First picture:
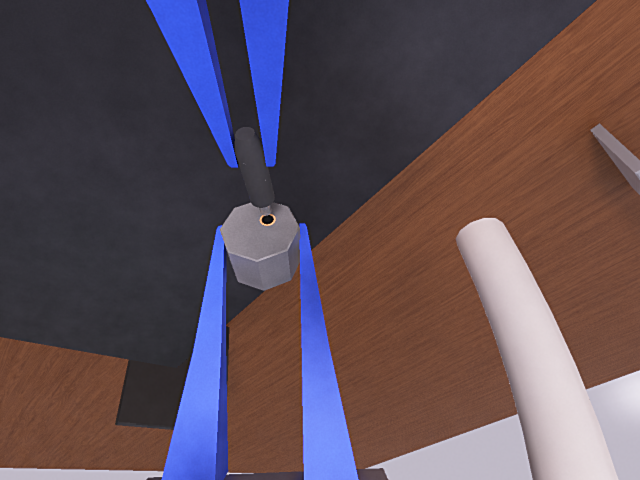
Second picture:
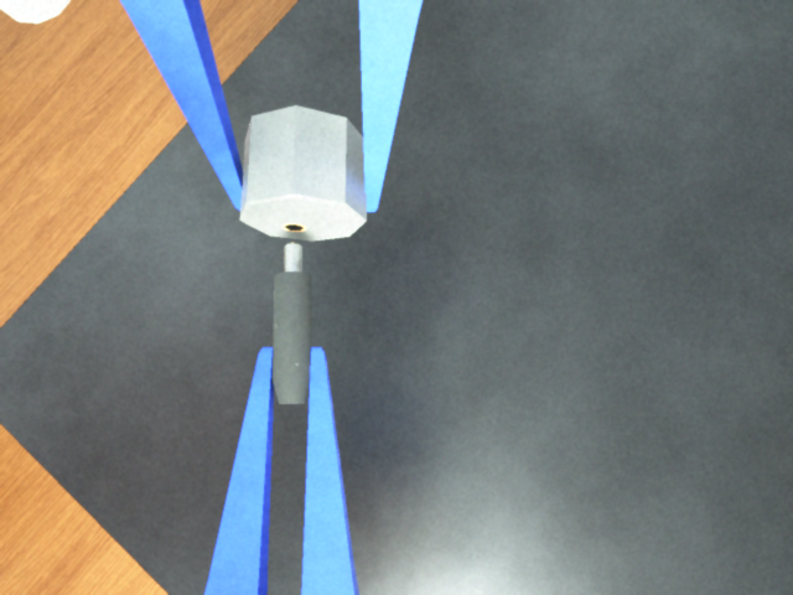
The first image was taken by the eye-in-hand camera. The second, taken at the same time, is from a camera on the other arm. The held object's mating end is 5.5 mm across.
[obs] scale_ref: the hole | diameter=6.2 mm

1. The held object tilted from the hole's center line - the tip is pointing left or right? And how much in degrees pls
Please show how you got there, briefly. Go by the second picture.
Tip at [293, 244]
30 mm back along its center line: [292, 336]
If it were straight, that would be at [289, 337]
The difference has a component of 3.0 px right
At about 3.34 px/mm, that's 3.0 / 3.34 = 0.9 mm
Its tail end leans asin(0.9 / 30) = 2° that way, so its tip points left
=> 2° left
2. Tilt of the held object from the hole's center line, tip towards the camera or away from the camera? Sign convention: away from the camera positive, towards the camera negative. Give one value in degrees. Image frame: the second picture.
5
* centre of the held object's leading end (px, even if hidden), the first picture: [266, 212]
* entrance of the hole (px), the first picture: [267, 219]
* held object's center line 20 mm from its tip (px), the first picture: [259, 185]
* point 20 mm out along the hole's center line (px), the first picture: [262, 191]
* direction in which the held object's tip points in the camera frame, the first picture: [0.04, 0.54, 0.84]
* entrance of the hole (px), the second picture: [294, 227]
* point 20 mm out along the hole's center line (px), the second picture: [291, 287]
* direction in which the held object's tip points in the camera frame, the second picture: [-0.05, -0.96, 0.27]
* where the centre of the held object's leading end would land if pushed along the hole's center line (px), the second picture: [294, 227]
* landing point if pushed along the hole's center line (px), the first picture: [267, 219]
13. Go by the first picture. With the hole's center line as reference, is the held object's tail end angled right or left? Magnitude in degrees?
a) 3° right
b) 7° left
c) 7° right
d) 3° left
d
